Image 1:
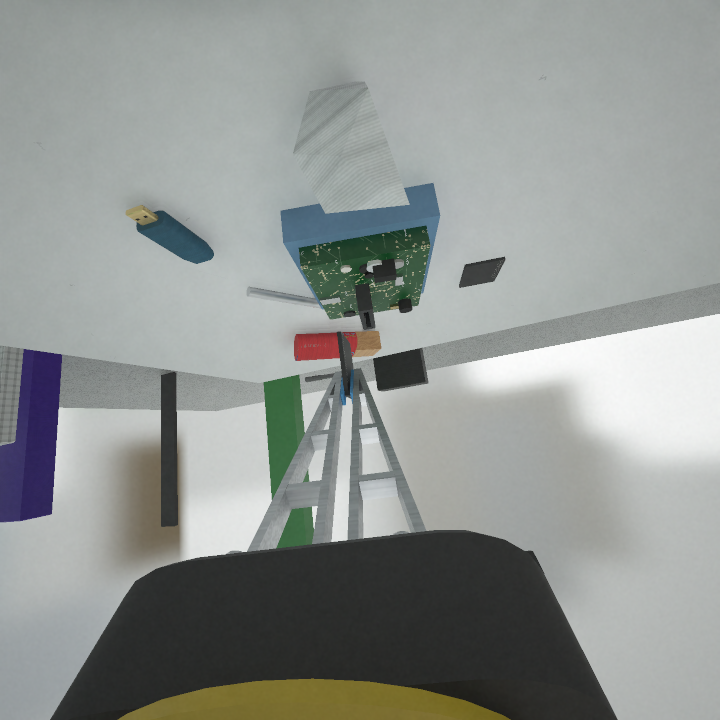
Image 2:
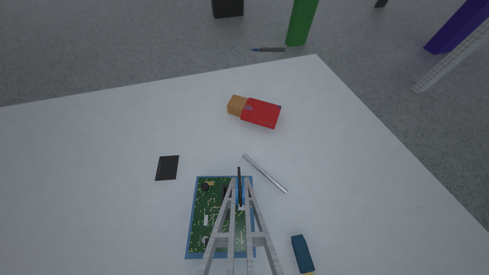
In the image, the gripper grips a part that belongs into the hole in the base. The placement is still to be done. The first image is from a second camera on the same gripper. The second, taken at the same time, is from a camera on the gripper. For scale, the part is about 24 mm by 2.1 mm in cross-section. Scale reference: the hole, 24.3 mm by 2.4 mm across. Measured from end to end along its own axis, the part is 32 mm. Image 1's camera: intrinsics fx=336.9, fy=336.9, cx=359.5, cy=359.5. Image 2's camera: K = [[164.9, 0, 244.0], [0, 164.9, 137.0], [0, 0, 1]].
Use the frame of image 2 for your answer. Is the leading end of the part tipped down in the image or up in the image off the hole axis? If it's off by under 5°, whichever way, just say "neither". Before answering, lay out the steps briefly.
Leading end at [239, 192]
30 mm back along its center line: [239, 182]
If it were straight, that would be at [239, 182]
The difference has a component of 0.0 px down in the image
At about 1.3 px/mm, that's 0.0 / 1.3 = 0.0 mm
Its tail end leans asin(0.0 / 30) = 0° that way
=> neither
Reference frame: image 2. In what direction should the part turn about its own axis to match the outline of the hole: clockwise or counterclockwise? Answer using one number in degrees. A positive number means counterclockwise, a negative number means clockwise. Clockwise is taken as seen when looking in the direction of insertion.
-4
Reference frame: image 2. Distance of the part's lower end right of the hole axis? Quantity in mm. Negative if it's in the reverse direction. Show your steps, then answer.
Leading end at [239, 192], hole at [224, 200]
Gap along the axis ≈ 5.2 mm
Pushed straight in, it lands at [239, 194]
Its miss has a component of 14.9 px right
Scale that way ≈ 1.08 px/mm
Offset = 14.9 / 1.08 = 13.8 mm
=> +13.8
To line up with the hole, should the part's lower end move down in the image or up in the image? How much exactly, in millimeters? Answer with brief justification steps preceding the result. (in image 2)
Leading end at [239, 192], hole at [224, 200]
Gap along the axis ≈ 5.2 mm
Pushed straight in, it lands at [239, 194]
Its miss has a component of 6.3 px up in the image
Scale that way ≈ 1.12 px/mm
Offset = 6.3 / 1.12 = 5.6 mm
=> 5.6 mm down
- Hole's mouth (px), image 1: [367, 321]
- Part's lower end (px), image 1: [343, 337]
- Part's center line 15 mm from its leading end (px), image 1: [347, 365]
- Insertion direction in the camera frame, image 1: [-0.13, -0.97, 0.22]
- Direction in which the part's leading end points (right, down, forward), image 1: [-0.13, -0.97, 0.22]
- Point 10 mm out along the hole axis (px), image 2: [223, 197]
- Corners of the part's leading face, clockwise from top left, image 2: [237, 180], [240, 179], [242, 206], [239, 207]
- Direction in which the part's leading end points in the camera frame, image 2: [-0.02, 0.55, 0.84]
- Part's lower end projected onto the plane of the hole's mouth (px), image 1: [342, 328]
